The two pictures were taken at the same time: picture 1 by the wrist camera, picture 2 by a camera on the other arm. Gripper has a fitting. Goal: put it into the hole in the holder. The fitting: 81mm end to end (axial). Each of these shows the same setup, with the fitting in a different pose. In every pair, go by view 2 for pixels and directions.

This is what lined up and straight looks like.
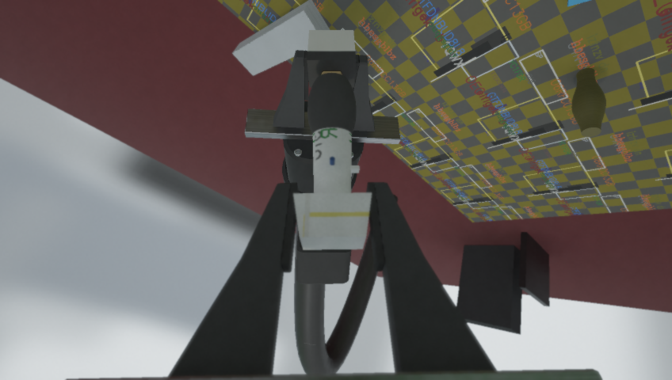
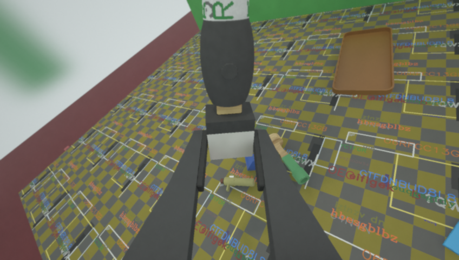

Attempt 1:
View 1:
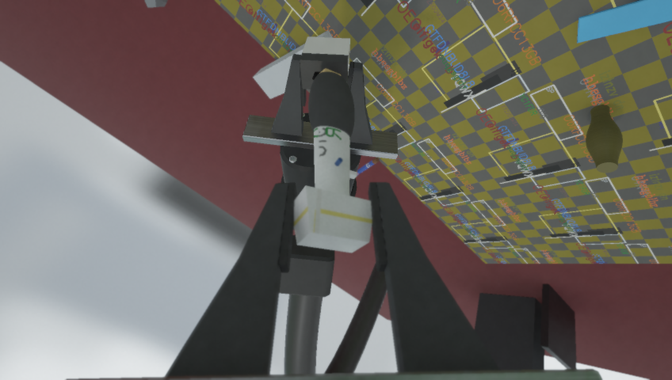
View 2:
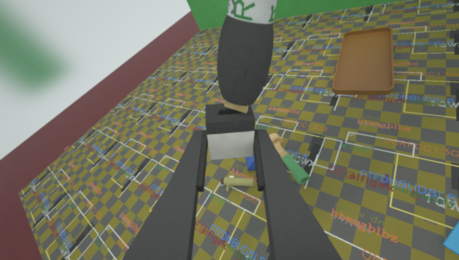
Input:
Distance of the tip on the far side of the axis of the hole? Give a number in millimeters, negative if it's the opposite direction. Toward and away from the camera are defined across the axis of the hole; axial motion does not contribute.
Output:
1.8
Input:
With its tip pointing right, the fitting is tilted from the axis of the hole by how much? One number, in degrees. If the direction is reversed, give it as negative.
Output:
-6
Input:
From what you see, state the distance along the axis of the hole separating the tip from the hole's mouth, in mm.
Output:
1.0 mm

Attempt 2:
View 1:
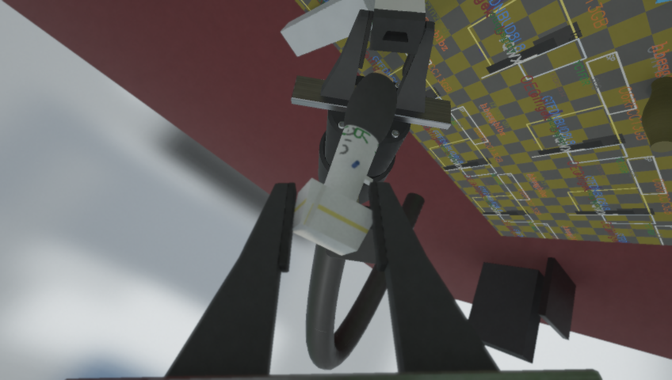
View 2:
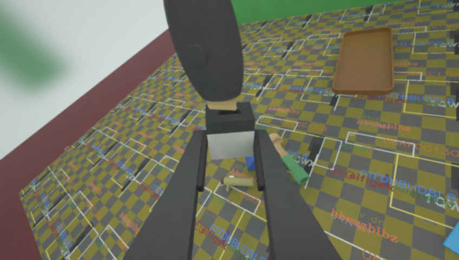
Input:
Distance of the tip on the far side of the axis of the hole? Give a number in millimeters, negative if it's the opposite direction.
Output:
-12.5
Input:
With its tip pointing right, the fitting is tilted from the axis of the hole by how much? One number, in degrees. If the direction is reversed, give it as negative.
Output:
10
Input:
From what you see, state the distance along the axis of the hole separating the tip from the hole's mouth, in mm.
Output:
11.0 mm

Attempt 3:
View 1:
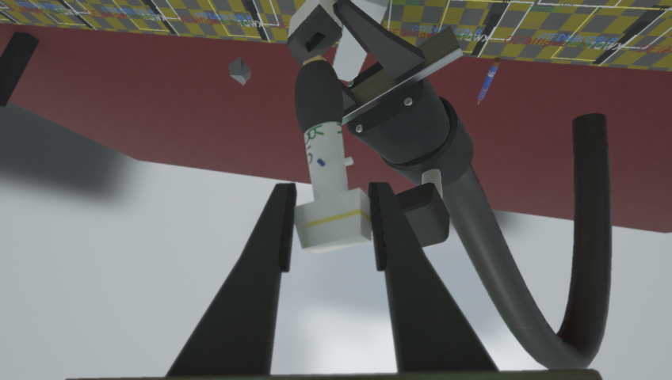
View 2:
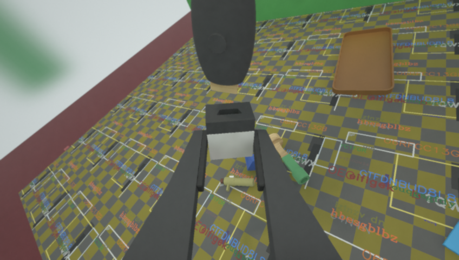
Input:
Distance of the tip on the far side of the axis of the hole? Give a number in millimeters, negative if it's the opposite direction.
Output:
-1.4
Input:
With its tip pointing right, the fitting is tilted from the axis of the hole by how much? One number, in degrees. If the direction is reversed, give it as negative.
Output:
-1
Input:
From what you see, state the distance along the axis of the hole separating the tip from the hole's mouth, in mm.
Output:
12.1 mm

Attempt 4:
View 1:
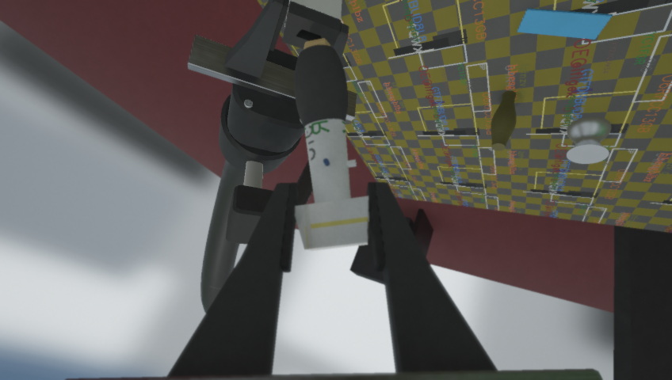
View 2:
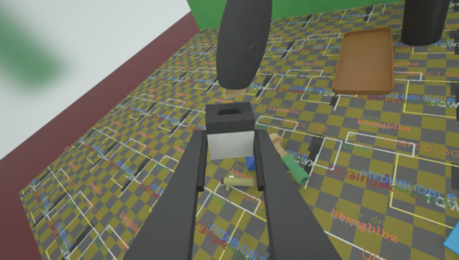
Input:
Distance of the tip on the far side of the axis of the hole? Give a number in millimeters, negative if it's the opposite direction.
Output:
3.5
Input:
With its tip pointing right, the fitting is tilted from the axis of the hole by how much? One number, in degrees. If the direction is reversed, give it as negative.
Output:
-11
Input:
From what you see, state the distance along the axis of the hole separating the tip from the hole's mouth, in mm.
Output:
6.7 mm

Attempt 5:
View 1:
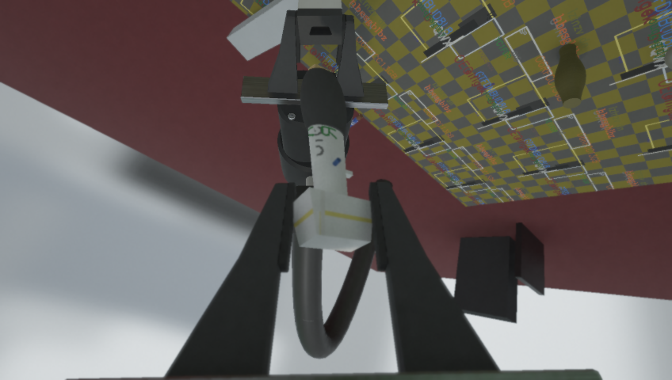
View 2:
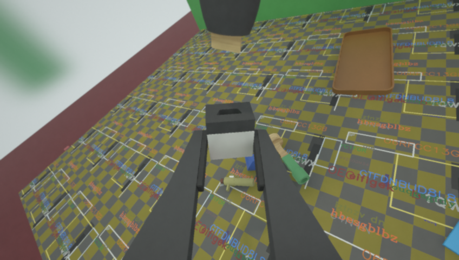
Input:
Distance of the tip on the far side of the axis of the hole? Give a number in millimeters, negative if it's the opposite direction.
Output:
-2.1
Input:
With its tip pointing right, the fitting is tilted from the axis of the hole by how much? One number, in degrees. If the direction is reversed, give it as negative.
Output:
-3
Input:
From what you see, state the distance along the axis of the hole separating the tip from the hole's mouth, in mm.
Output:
28.0 mm
